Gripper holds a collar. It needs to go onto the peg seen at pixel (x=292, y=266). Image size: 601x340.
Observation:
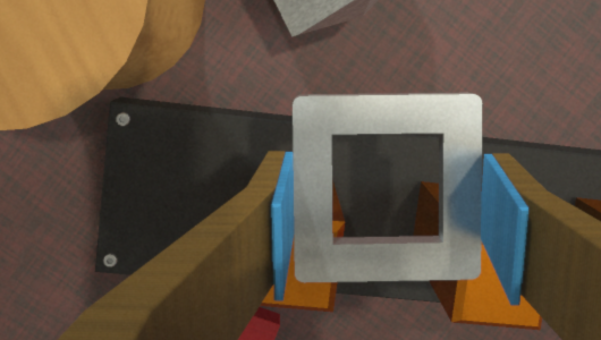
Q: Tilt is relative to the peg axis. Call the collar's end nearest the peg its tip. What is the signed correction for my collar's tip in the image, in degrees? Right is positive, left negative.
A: -2°
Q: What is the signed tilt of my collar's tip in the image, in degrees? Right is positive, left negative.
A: 2°
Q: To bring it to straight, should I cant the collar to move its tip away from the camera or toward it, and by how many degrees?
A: Tip toward the camera, 3°
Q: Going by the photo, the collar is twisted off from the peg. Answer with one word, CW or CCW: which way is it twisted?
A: CCW
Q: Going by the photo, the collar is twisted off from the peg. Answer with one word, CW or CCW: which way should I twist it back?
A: CW
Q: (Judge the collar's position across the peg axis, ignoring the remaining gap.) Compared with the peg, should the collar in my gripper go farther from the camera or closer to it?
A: It should go farther from the camera.
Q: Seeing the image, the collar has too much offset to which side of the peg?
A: The right
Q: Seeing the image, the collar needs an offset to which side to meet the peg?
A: The left
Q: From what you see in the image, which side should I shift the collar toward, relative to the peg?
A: The left
